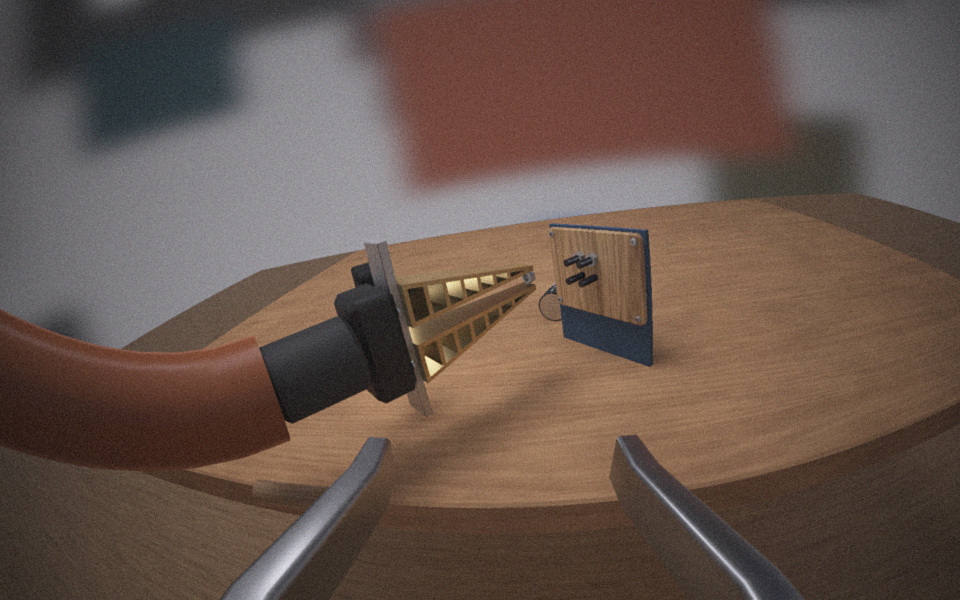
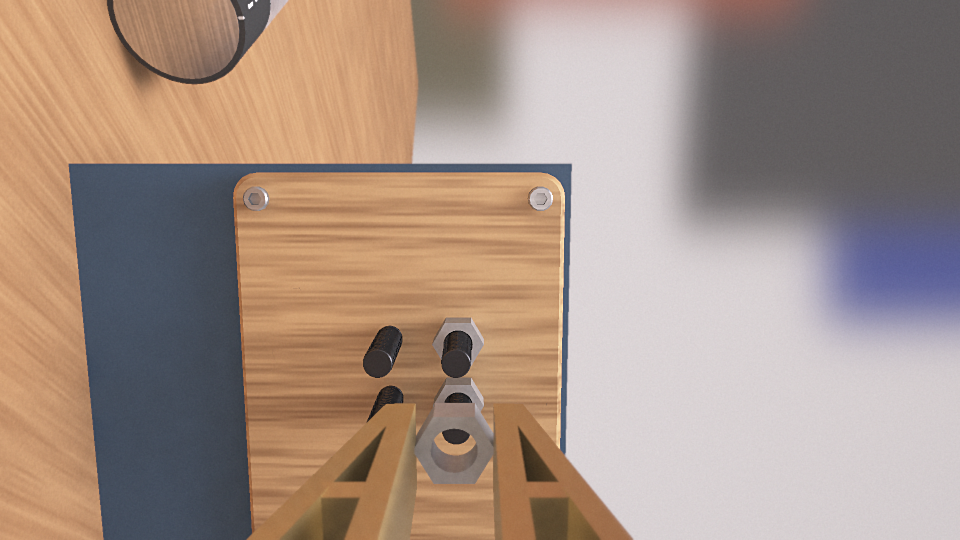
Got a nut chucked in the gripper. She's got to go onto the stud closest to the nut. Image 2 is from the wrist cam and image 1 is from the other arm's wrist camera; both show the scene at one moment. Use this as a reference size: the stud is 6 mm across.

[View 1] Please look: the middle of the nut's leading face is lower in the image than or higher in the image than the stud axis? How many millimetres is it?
1.5 mm higher

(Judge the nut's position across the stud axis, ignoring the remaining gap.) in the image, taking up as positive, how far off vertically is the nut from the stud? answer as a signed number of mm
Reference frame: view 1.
+1.5 mm

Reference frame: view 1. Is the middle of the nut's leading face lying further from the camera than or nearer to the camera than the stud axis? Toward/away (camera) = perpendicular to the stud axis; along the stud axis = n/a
Further

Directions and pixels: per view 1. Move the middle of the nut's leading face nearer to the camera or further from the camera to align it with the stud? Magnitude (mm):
0.7 mm nearer

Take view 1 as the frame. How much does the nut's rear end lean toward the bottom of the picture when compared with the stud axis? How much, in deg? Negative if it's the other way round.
0
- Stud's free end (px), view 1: (565, 263)
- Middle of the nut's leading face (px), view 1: (531, 275)
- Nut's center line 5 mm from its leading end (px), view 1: (526, 277)
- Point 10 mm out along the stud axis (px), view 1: (556, 266)
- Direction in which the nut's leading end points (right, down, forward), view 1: [0.80, -0.33, 0.51]
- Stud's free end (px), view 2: (455, 364)
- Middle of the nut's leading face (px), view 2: (455, 434)
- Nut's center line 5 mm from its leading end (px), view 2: (454, 450)
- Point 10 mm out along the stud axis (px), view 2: (454, 381)
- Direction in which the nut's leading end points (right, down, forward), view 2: [0.00, -0.16, 0.99]
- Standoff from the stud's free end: 35.7 mm
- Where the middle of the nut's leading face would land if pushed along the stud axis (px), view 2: (461, 358)
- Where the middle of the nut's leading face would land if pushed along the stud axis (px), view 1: (564, 261)
